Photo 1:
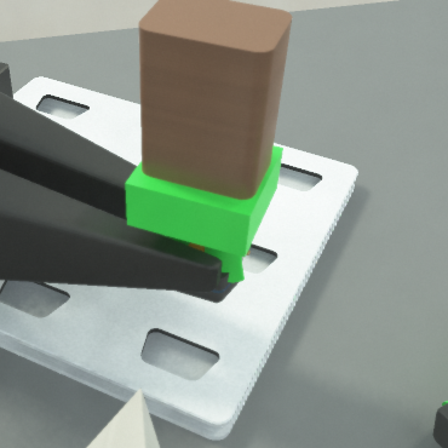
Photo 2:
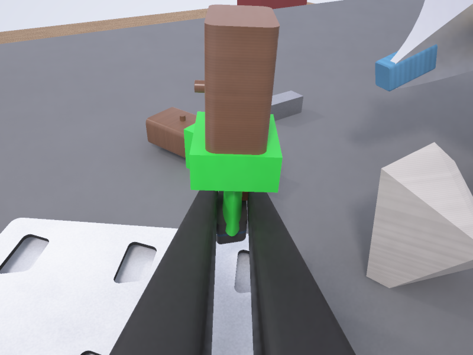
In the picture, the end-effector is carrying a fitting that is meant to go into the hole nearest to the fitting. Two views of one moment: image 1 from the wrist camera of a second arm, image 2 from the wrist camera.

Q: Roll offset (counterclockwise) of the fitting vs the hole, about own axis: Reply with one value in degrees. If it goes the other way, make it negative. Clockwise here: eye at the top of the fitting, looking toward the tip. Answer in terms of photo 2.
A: 5

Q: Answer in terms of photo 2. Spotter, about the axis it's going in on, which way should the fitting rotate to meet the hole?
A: Clockwise

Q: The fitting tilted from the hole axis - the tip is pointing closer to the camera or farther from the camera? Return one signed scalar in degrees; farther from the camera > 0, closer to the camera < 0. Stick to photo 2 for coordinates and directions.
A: 0

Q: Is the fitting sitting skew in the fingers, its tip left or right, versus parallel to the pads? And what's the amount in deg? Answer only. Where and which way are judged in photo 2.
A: 2° left

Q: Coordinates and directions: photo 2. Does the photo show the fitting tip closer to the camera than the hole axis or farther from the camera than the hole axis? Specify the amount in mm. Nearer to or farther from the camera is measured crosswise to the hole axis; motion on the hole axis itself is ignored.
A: 1.7 mm farther

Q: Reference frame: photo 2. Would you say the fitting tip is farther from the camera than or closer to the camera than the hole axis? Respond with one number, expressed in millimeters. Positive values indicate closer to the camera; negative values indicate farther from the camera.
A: -1.7

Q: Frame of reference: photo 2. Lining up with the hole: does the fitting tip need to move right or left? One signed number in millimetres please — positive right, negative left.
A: 8.4

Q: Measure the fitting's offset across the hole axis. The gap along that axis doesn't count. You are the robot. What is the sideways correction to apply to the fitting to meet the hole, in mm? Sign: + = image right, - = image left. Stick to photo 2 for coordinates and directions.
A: +8.4 mm
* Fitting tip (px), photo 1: (199, 283)
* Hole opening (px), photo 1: (176, 355)
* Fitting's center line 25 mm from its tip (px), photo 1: (203, 207)
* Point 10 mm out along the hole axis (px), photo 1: (178, 330)
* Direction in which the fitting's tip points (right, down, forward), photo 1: [0.00, 0.68, 0.73]
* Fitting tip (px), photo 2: (231, 226)
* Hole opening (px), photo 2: (252, 270)
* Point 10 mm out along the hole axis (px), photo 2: (253, 252)
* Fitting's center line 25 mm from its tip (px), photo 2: (234, 166)
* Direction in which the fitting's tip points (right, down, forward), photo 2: [-0.04, 0.82, 0.57]
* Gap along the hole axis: 20.3 mm
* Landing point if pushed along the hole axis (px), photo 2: (230, 266)
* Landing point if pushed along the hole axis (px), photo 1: (195, 335)
